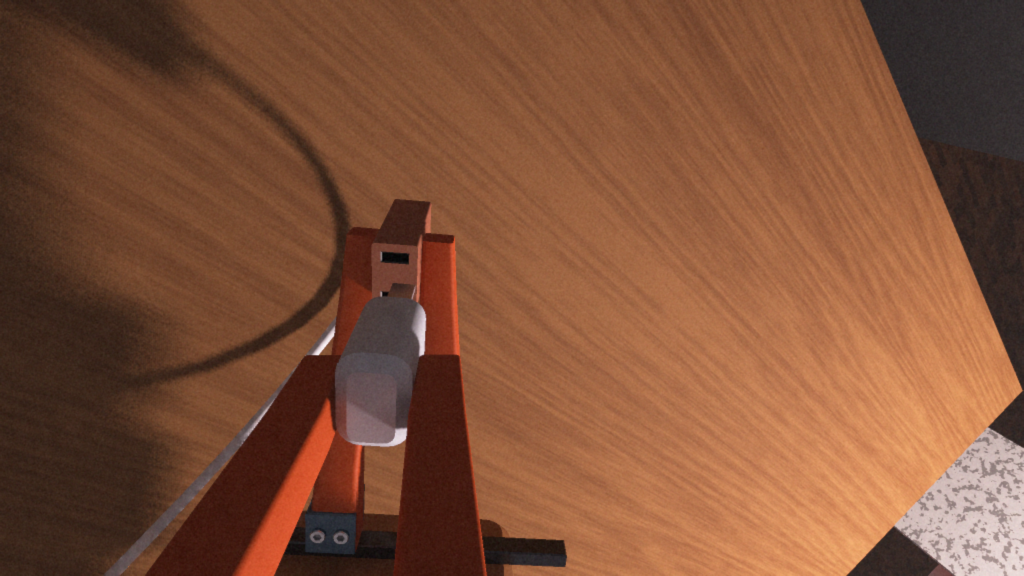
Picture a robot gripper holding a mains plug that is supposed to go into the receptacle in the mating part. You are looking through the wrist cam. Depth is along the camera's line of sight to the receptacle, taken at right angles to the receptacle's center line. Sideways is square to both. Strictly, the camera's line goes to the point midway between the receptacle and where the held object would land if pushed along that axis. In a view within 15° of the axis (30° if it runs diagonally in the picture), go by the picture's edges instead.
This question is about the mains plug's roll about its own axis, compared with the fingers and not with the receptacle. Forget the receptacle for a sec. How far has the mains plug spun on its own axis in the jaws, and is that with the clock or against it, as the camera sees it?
5 degrees with the clock
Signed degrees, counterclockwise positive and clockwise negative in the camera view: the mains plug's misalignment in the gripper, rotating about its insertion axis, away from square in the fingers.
-5°
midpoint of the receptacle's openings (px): (394, 277)
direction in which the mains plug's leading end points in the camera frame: [-0.04, -0.38, 0.93]
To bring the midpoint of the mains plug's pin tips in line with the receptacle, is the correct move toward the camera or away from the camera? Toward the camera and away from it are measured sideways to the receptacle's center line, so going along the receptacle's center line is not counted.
toward
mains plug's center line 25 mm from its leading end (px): (390, 347)
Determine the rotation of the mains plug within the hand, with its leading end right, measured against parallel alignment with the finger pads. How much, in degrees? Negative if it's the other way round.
0
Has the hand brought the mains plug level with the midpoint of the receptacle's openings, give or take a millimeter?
no
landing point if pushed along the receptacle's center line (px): (407, 292)
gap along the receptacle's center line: 0.91 cm
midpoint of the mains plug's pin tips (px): (403, 306)
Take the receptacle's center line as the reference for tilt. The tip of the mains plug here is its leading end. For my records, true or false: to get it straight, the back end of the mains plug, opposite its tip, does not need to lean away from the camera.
False
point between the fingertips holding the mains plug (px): (383, 375)
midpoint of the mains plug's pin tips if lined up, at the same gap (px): (389, 291)
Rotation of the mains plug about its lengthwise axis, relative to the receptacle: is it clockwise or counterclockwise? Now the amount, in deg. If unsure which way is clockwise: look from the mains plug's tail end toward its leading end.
0 deg
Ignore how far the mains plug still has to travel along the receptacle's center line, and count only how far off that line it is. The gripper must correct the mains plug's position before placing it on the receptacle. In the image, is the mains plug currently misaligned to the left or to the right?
To the right
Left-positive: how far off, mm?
-4.9 mm
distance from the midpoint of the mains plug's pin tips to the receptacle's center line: 0.59 cm
